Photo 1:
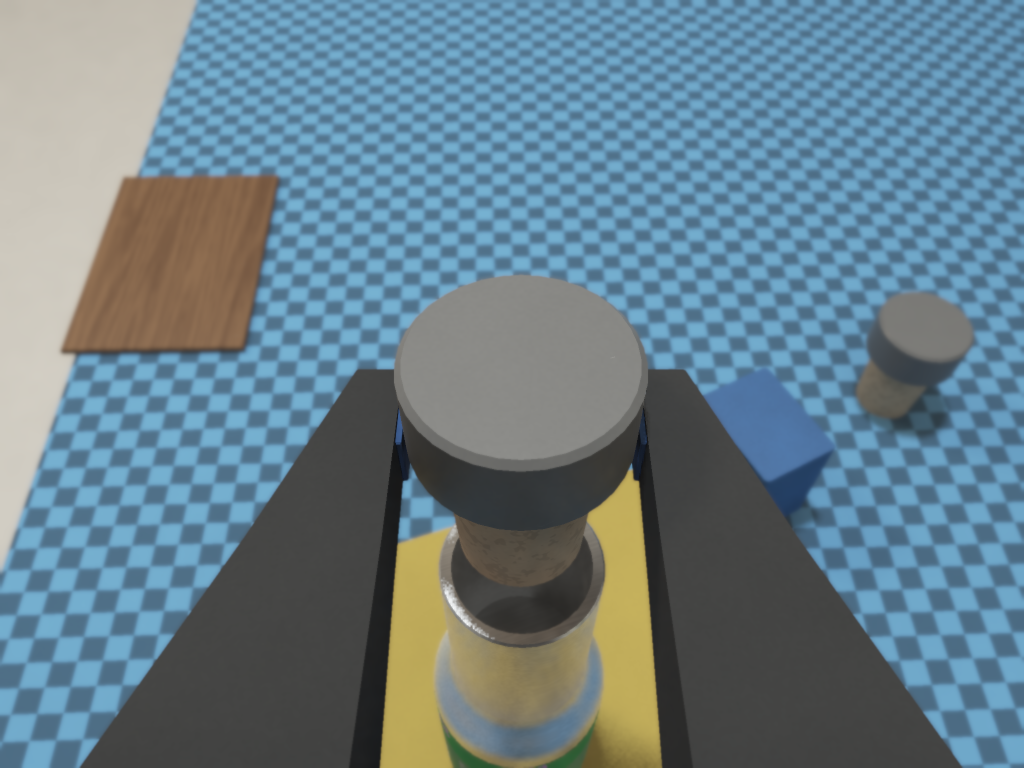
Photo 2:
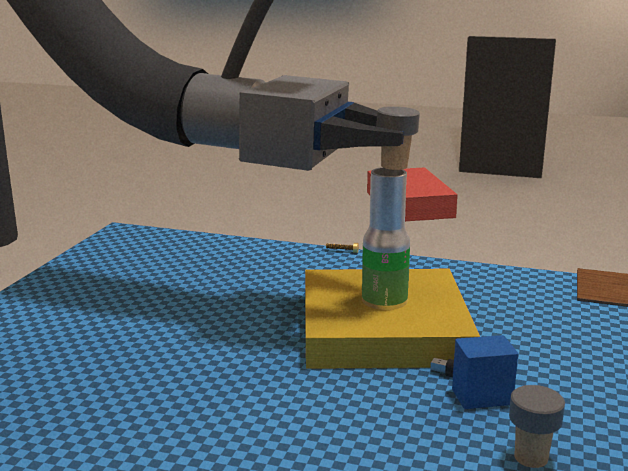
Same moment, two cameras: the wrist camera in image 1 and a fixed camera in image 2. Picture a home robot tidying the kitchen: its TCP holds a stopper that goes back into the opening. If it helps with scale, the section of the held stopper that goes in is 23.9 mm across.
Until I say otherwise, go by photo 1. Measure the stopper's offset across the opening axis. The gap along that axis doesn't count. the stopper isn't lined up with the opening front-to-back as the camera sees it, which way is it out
back, away from the camera
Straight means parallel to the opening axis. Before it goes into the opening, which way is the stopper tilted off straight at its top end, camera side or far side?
Far side
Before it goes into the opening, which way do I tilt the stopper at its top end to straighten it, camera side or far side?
Camera side
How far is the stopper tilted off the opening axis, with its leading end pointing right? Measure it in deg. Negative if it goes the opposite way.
1
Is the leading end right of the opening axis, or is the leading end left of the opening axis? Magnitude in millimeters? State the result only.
0 mm
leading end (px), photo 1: [521, 529]
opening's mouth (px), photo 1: [522, 564]
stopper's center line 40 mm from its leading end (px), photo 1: [521, 384]
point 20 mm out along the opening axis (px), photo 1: [523, 510]
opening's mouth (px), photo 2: [388, 171]
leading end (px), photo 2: [394, 166]
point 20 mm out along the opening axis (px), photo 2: [389, 147]
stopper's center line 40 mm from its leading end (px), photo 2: [398, 117]
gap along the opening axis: 5 mm
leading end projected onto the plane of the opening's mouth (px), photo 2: [394, 172]
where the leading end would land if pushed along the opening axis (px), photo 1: [520, 542]
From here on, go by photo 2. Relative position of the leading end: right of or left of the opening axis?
right
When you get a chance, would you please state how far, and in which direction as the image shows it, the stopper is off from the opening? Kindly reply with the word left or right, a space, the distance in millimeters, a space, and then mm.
right 4 mm
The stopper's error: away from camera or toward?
Toward the camera.
